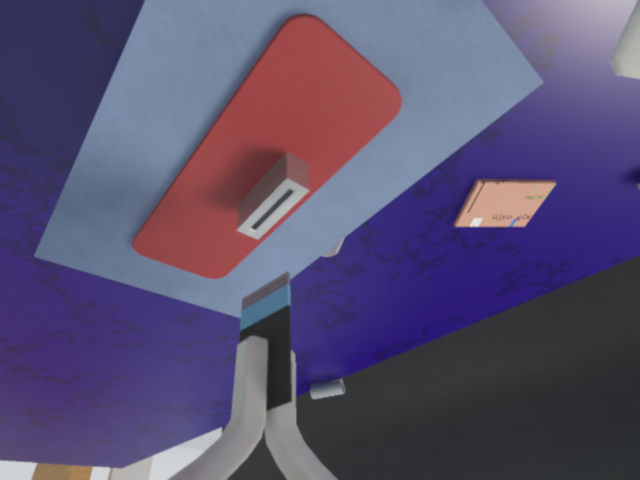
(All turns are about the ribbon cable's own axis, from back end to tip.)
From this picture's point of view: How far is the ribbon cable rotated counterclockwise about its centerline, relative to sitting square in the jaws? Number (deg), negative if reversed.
-8
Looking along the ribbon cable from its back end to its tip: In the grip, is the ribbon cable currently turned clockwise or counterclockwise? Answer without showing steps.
clockwise
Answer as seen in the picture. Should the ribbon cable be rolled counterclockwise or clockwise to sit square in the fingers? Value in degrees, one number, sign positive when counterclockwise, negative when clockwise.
8
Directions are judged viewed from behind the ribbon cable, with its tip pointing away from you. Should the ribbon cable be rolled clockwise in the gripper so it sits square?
no
